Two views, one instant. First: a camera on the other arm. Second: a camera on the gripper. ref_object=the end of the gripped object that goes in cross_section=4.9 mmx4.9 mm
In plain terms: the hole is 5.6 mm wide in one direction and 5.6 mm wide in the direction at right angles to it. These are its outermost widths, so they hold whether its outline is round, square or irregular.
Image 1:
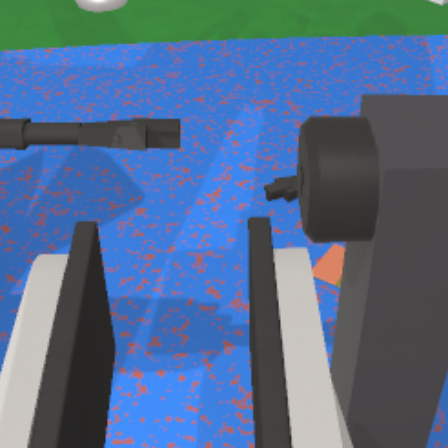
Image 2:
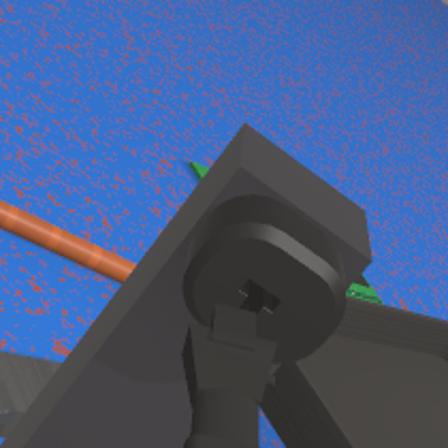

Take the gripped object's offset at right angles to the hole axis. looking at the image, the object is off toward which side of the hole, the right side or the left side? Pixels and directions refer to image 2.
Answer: the left side
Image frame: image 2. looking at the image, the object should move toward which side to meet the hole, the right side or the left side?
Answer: the right side
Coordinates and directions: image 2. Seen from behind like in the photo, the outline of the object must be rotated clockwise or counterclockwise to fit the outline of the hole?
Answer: clockwise
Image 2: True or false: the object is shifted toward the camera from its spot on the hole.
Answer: True
